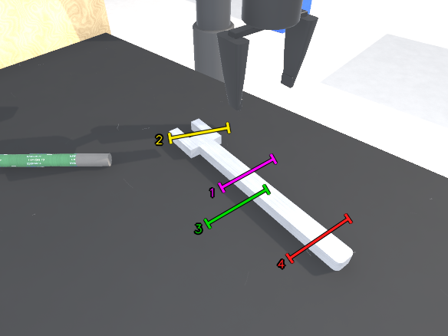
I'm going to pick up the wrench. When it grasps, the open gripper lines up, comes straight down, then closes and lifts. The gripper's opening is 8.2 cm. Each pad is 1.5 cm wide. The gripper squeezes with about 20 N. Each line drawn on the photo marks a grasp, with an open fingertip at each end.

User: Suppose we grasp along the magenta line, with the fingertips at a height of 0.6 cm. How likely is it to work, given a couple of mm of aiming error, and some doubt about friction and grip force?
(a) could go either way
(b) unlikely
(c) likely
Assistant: c
